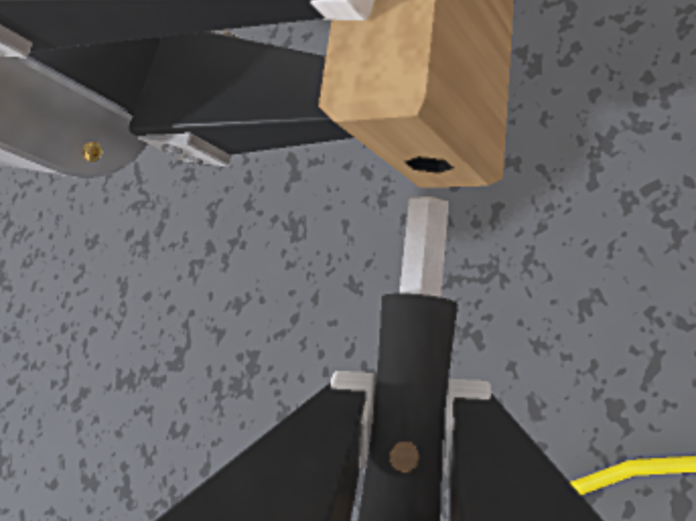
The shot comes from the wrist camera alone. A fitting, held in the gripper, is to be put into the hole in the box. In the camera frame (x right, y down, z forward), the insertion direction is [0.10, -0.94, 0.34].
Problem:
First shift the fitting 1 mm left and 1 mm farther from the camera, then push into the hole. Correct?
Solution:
Not yet. That move goes the wrong way. Twist the fitting 23 degrees counterclockwise, as seen from its rear end. Shift the fitting 1 mm left and 1 mm closer to the camera. Then slide it straight in.
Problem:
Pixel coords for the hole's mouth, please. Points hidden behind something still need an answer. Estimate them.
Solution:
(429, 165)
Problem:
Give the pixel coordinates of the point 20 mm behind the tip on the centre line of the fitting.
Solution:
(418, 317)
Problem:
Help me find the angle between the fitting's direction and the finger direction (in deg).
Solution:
63
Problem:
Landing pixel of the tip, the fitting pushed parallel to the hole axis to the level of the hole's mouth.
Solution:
(432, 167)
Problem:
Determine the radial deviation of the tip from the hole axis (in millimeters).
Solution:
1
